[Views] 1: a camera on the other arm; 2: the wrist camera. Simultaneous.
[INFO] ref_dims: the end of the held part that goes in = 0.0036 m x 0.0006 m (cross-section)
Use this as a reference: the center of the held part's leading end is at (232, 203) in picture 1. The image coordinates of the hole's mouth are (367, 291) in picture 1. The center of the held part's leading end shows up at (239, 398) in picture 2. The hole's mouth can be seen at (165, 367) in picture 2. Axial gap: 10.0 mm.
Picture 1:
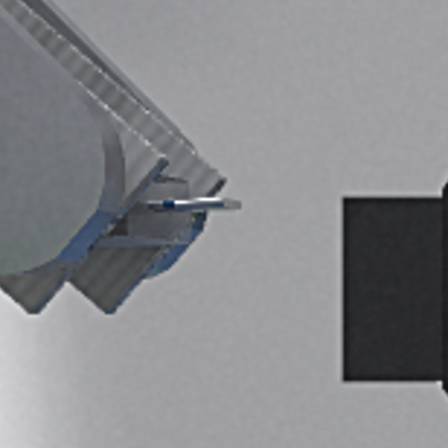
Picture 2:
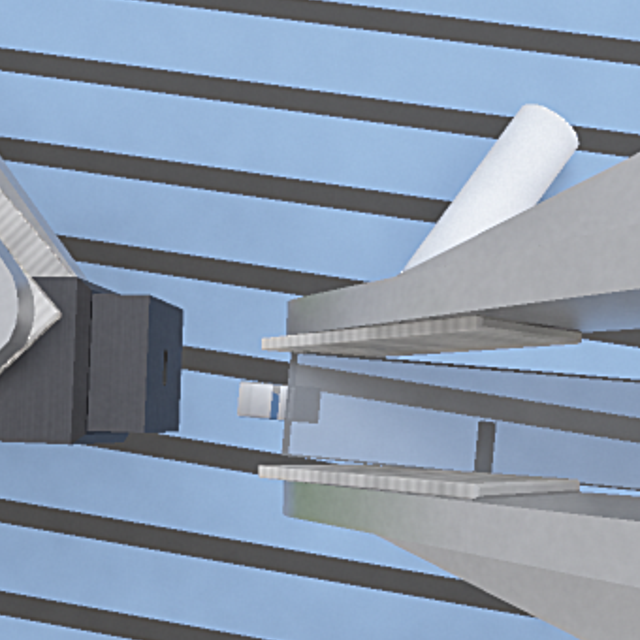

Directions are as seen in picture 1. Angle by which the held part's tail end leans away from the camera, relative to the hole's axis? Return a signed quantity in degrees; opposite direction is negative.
3
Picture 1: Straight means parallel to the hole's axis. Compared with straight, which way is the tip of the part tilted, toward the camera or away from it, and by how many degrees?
Toward the camera, 3°
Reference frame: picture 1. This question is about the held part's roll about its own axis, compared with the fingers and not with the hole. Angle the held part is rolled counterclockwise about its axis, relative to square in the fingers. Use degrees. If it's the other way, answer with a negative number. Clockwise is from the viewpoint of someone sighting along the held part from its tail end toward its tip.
0
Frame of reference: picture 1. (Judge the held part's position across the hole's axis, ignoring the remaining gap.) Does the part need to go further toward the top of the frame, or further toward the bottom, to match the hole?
Further toward the bottom
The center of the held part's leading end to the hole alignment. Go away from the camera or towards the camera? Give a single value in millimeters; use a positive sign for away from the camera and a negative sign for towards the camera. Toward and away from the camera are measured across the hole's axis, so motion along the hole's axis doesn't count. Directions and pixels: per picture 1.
-3.6
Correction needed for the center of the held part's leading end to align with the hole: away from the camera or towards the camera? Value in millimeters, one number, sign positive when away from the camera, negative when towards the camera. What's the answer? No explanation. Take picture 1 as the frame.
-3.6
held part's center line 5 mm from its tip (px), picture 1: (162, 206)
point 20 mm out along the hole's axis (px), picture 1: (69, 292)
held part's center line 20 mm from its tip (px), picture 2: (438, 417)
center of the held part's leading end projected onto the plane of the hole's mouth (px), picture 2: (143, 395)
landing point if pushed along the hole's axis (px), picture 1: (377, 203)
